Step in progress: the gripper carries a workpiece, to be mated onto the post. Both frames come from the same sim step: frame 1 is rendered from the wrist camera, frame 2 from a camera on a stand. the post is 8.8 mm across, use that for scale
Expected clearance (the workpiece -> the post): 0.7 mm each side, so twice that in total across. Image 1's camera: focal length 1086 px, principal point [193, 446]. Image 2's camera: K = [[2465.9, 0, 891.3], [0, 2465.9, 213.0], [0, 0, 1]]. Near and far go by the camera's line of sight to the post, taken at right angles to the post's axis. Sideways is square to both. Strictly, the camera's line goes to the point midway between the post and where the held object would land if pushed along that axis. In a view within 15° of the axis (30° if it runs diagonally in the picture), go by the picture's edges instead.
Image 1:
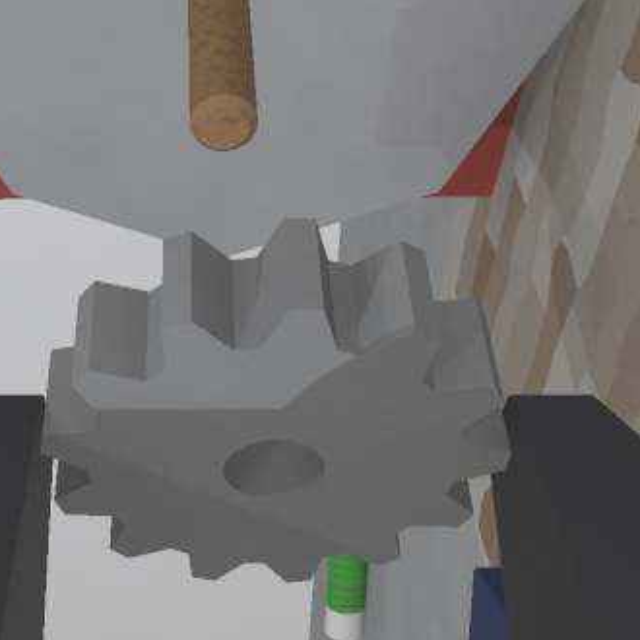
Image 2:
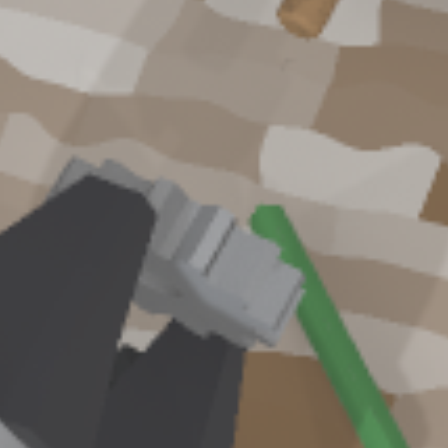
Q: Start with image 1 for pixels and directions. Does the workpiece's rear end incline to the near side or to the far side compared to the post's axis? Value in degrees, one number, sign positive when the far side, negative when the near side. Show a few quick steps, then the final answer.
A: Leading end at [269, 384]
10 mm back along its center line: [273, 459]
If it were straight, that would be at [274, 459]
The difference has a component of 0.3 px to the far side
At about 5.72 px/mm, that's 0.3 / 5.72 = 0.1 mm
Its rear end leans asin(0.1 / 10) = 1° that way, so its leading end points to the near side
Final answer: +1
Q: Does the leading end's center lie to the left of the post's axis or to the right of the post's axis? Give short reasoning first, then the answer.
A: Leading end at [269, 384], post at [224, 129]
Gap along the axis ≈ 41.4 mm
Pushed straight on, it lands at [252, 139]
Its miss has a component of 28.2 px right
Scale that way ≈ 7.74 px/mm
Offset = 28.2 / 7.74 = 3.6 mm
Final answer: Right
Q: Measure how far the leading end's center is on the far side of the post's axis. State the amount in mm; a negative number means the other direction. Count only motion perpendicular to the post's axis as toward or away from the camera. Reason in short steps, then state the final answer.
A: Image 1: leading end at [269, 384], post at [224, 129]
Image 2: leading end at [186, 228], post at [295, 28]
Let g be the gap along the axis, d the offset away from image 1's camera, and s the offset to the right in image 1
s ≈ 3.6 mm
In image 1 it looks 26.5 mm out along the axis: 0.61 g + 0.8 d - 0.02 s = 26.5
In image 2 it looks 40.3 mm out along the axis: 0.94 g + 0.17 d + 0.29 s = 40.3
Solving: g = 41.5 mm, d = 1.6 mm
Final answer: +1.6
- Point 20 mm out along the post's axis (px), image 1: [228, 236]
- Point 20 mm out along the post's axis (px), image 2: [244, 120]
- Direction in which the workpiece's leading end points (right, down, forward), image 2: [0.37, -0.85, 0.38]
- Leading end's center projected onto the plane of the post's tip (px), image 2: [293, 36]
